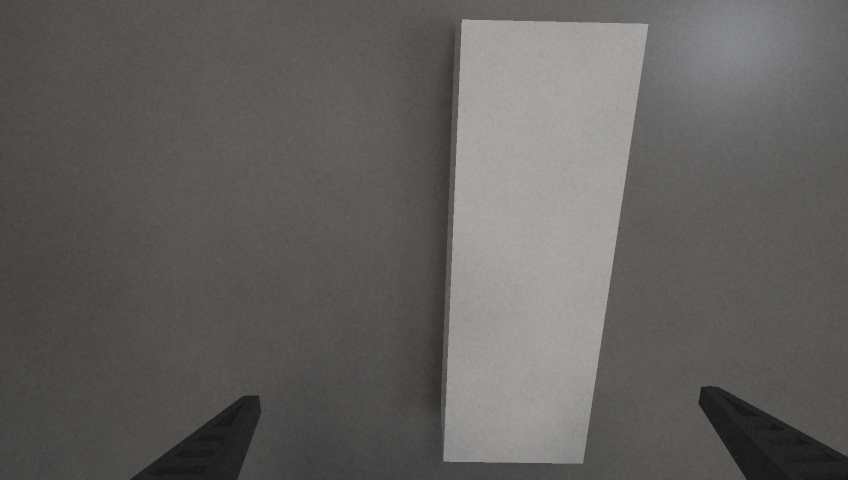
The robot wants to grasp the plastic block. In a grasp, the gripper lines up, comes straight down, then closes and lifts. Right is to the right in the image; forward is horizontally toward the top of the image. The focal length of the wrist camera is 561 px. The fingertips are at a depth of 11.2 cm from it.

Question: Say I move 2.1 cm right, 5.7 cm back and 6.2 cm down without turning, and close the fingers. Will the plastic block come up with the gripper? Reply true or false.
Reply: true

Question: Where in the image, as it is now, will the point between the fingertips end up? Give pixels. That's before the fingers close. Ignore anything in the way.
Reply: (516, 427)

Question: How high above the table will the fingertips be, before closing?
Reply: 1.3 cm

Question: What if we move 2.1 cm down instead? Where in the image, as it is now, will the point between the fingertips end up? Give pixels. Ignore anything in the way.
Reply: (471, 345)

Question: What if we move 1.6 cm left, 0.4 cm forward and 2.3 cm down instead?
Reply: (401, 324)

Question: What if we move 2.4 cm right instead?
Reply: (597, 399)

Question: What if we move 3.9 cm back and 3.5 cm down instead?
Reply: (463, 441)

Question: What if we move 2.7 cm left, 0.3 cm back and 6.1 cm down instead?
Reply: (370, 285)
